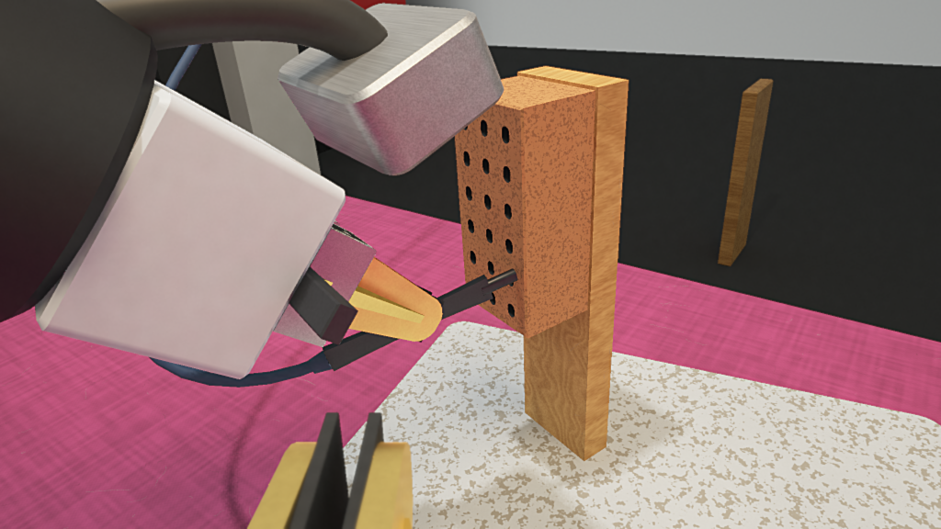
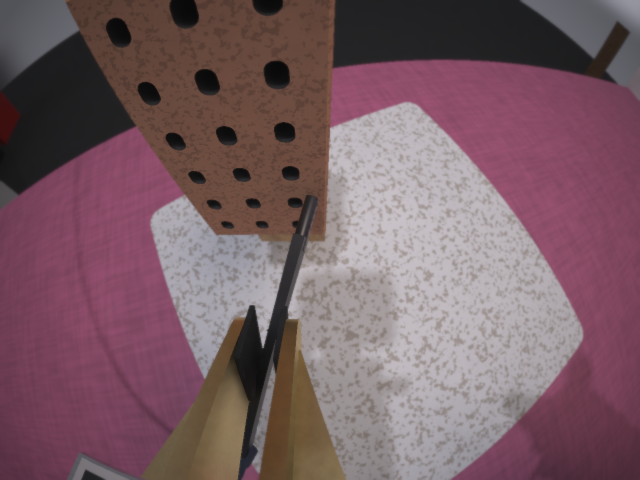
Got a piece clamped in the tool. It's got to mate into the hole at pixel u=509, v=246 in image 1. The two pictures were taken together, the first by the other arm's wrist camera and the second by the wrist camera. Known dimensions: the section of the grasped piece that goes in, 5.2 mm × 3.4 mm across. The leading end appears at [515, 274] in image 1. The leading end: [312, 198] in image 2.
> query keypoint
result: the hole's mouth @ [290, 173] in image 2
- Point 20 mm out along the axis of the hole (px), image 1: [464, 263]
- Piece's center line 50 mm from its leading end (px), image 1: [388, 331]
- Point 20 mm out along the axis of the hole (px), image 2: [286, 253]
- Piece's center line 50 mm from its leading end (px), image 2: [261, 382]
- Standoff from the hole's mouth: 1.4 mm
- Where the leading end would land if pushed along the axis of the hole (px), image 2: [312, 193]
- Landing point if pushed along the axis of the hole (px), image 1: [518, 273]
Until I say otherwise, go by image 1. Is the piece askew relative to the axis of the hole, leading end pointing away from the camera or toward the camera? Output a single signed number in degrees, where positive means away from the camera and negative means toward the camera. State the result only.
-20.1
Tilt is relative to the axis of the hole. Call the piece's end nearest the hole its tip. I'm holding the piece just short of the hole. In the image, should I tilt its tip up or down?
Down
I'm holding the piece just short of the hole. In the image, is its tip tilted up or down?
Up
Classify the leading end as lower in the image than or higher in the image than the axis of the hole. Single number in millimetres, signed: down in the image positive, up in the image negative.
10.3
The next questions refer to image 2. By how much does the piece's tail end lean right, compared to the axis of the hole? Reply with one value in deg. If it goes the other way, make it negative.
-14.1
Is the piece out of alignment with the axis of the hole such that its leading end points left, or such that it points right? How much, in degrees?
Right, 14.1°
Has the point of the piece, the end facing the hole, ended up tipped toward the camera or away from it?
Toward the camera
